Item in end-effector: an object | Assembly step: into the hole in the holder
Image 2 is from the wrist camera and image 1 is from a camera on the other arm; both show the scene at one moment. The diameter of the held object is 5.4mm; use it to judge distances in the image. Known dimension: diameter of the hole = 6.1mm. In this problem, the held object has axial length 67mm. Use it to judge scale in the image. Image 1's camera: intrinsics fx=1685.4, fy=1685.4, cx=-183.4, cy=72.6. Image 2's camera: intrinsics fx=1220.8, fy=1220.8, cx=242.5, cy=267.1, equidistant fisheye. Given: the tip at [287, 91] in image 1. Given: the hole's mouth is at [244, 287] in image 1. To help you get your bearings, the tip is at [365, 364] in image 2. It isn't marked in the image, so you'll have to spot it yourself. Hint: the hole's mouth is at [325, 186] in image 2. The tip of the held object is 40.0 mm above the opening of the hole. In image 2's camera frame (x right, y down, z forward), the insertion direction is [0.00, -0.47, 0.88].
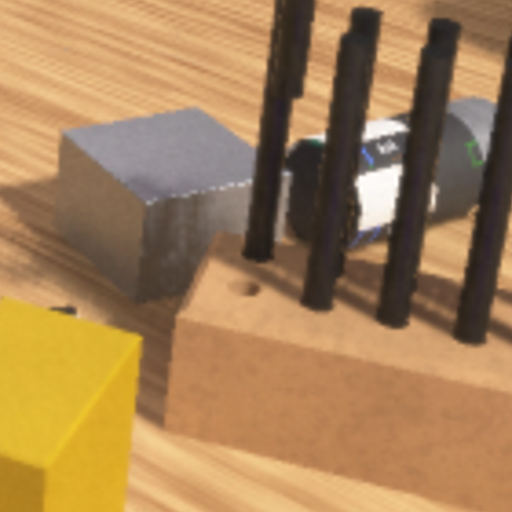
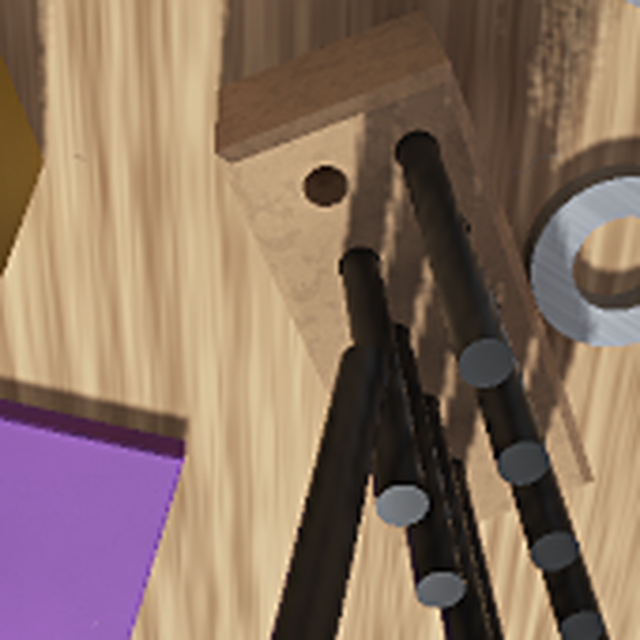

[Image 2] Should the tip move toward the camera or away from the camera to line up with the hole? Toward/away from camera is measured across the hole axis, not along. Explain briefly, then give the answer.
Image 2: tip at [365, 364], hole at [325, 186]
Image 1: tip at [287, 91], hole at [244, 287]
Let g be the gap along the axis, d the offset away from image 2's camera, and s the offset to the right in image 2
s ≈ 1.4 mm
In image 2 it looks 19.0 mm out along the axis: 0.41 g + 0.91 d - 0.01 s = 19.0
In image 1 it looks 34.7 mm out along the axis: 0.86 g - 0.18 d + 0.47 s = 34.7
Solving: g = 40.2 mm, d = 2.8 mm
Final answer: toward
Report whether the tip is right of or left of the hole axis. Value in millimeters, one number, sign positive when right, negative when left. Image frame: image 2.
1.4
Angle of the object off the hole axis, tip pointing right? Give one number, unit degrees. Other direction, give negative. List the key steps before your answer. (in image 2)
Tip at [365, 364]
30 mm back along its center line: [317, 578]
If it were straight, that would be at [394, 553]
The difference has a component of 80.1 px left
At about 11.65 px/mm, that's 80.1 / 11.65 = 6.9 mm
Its back end leans asin(6.9 / 30) = 13° that way, so its tip points right
Final answer: 13
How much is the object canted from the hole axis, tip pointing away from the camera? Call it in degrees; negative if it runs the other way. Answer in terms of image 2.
-5
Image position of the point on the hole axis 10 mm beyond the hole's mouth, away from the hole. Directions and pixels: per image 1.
[250, 240]
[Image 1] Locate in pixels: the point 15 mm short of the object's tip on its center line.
[296, 21]
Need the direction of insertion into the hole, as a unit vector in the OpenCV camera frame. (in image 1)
[-0.01, 0.91, 0.41]
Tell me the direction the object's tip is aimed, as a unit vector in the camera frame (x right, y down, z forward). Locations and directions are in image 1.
[0.07, 0.79, 0.61]
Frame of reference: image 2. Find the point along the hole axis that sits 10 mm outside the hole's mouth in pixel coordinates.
[330, 219]
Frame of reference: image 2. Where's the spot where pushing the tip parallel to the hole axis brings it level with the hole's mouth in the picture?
[338, 203]
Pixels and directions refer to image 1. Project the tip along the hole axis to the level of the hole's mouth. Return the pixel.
[261, 289]
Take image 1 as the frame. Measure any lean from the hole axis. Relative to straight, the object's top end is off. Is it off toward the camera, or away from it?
toward
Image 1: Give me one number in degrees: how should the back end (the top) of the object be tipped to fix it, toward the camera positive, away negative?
-14°
